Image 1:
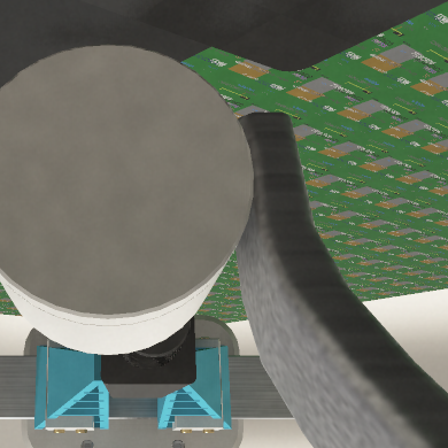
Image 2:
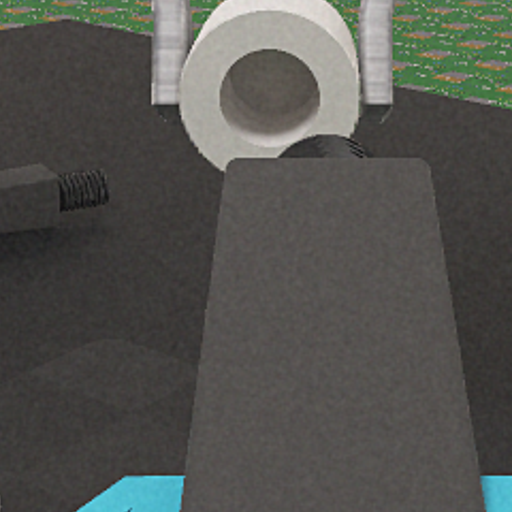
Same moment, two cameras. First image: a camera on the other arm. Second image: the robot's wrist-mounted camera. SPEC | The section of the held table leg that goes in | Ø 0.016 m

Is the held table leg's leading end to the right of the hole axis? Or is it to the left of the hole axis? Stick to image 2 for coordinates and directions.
right

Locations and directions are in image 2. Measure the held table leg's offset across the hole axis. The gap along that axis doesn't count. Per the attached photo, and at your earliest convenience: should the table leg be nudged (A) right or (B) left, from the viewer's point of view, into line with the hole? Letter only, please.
B

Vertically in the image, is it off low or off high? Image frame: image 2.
High

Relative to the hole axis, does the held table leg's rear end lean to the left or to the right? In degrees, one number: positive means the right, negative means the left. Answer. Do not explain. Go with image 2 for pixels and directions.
0.0

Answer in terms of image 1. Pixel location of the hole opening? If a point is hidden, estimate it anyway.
(107, 242)

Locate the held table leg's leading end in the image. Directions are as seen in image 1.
(153, 318)

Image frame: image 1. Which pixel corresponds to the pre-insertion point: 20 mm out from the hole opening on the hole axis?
(107, 274)

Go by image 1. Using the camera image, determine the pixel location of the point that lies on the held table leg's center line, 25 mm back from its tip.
(147, 336)

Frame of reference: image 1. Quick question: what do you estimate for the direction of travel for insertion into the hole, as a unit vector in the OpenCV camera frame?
[0.00, -0.34, -0.94]

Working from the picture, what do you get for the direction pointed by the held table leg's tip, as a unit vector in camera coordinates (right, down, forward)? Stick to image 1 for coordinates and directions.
[0.00, -0.34, -0.94]

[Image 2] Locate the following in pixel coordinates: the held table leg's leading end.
(326, 192)

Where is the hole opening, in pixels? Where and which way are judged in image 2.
(269, 98)

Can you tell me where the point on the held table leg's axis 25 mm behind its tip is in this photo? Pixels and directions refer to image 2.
(327, 260)

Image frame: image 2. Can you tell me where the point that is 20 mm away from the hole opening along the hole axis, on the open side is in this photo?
(264, 127)

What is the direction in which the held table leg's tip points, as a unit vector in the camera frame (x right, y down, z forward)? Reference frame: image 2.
[0.00, -0.22, 0.97]

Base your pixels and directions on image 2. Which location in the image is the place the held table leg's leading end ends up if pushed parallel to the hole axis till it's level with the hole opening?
(325, 92)

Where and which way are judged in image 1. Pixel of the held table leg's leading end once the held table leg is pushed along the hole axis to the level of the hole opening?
(175, 249)
